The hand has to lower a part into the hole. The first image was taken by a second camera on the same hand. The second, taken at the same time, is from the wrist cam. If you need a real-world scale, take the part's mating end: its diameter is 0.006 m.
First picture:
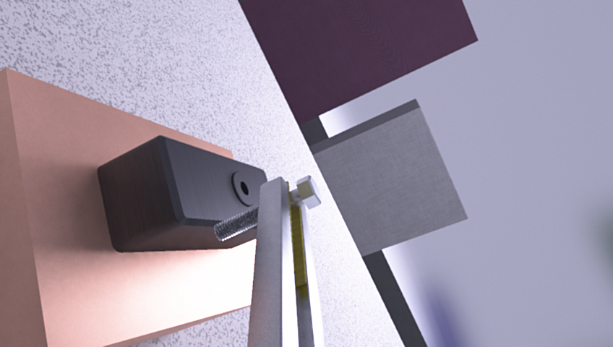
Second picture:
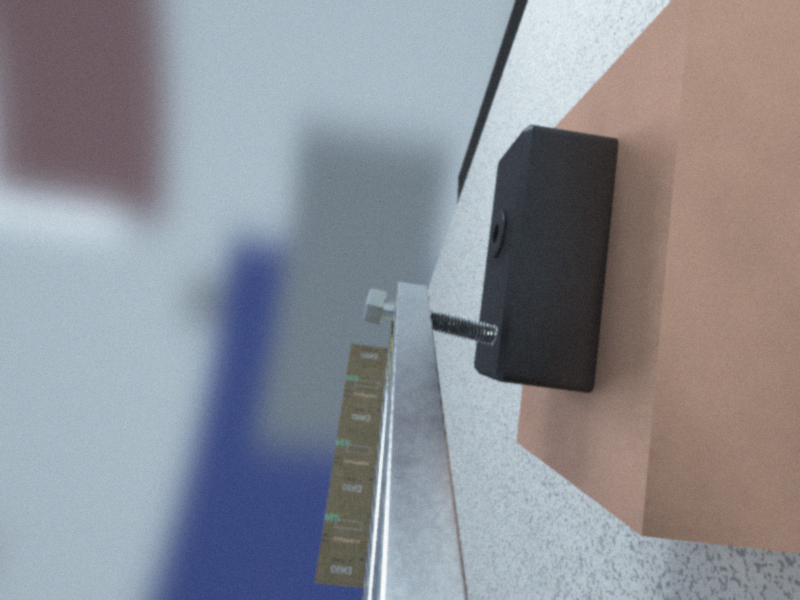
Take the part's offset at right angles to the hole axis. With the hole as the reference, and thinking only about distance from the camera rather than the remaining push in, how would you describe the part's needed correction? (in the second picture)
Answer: Further from the camera
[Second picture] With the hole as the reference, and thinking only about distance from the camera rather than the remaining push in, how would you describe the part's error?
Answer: Closer to the camera than the target
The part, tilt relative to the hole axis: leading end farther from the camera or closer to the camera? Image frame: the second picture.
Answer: Closer
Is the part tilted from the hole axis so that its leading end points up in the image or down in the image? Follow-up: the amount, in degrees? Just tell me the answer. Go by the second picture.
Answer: 5.5° down
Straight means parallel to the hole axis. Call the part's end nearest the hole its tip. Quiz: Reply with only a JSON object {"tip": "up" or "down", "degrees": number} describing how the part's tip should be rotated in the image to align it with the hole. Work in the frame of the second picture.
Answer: {"tip": "up", "degrees": 5.5}
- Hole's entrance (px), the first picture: [244, 188]
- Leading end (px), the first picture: [218, 233]
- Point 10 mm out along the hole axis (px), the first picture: [264, 179]
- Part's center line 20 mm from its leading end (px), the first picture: [269, 209]
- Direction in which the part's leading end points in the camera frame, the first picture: [-0.90, 0.41, 0.17]
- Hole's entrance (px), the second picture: [495, 233]
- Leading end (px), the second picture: [494, 335]
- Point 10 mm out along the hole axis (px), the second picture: [466, 229]
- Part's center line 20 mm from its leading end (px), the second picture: [425, 319]
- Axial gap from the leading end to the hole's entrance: 2.3 mm
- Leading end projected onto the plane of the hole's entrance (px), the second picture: [502, 336]
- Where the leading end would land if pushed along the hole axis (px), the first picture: [212, 235]
